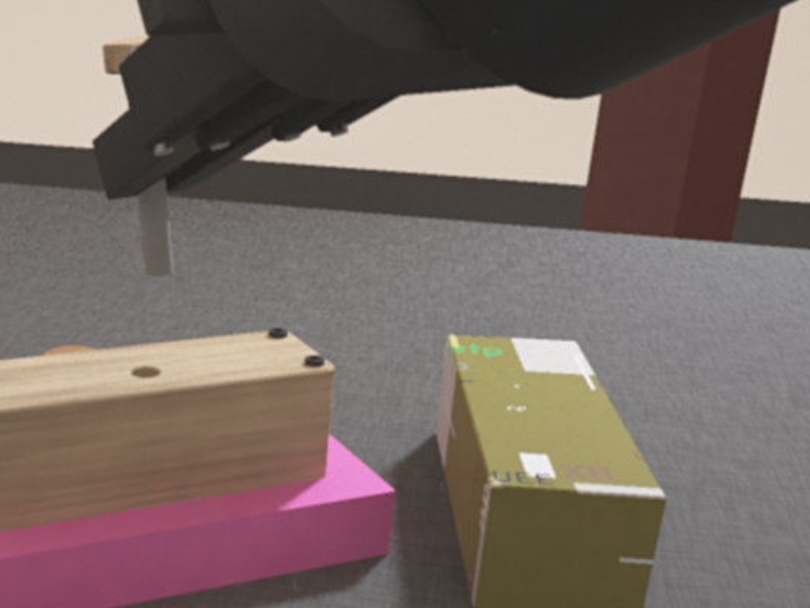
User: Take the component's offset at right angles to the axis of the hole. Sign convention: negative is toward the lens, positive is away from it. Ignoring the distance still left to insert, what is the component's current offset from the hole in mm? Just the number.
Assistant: 2

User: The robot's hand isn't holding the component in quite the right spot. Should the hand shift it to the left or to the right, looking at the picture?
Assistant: It should shift it to the left.

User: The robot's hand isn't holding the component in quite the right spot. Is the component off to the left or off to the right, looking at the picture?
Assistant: It's off to the right.

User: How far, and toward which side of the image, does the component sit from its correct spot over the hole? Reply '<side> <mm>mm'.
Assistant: right 4mm

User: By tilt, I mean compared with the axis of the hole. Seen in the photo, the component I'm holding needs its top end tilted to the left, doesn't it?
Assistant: No

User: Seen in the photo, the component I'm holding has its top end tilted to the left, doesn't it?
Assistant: Yes

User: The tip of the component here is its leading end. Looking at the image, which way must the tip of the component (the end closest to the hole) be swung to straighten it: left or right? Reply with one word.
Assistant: left
